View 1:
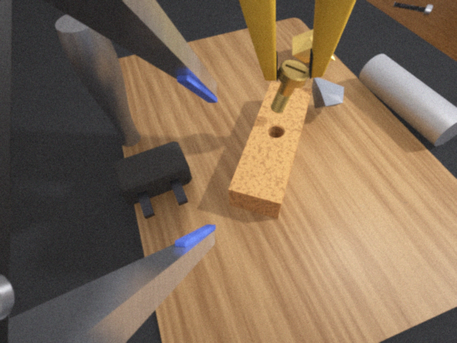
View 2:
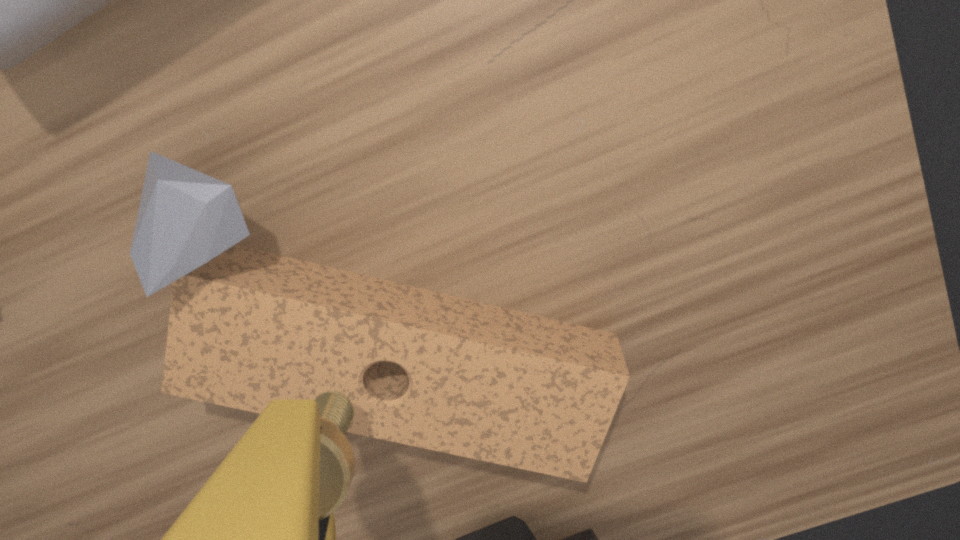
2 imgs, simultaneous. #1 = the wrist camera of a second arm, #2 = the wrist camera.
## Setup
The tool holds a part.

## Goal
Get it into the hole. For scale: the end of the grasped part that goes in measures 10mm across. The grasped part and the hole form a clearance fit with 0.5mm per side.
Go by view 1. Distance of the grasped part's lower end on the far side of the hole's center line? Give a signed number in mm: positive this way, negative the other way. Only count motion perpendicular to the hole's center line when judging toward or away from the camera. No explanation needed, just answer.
10.5

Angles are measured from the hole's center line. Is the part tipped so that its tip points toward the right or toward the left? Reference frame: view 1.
Its tip points toward the left.

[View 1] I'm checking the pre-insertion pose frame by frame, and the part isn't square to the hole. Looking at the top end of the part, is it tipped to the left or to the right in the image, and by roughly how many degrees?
To the right, about 14°
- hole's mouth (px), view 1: (275, 131)
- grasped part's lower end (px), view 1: (277, 108)
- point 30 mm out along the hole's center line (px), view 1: (280, 97)
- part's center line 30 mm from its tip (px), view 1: (293, 72)
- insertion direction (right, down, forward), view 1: [0.04, 0.57, 0.82]
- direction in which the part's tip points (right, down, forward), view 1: [-0.20, 0.55, 0.81]
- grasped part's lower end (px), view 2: (332, 410)
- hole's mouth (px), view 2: (385, 383)
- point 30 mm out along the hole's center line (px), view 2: (368, 467)
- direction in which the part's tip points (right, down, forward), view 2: [0.01, -0.20, 0.98]
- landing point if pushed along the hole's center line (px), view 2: (340, 383)
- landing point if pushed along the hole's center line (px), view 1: (275, 120)

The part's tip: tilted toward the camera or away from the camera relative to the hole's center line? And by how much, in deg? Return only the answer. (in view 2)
away, 13°

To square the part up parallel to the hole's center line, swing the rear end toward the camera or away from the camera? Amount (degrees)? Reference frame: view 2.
away, 13°
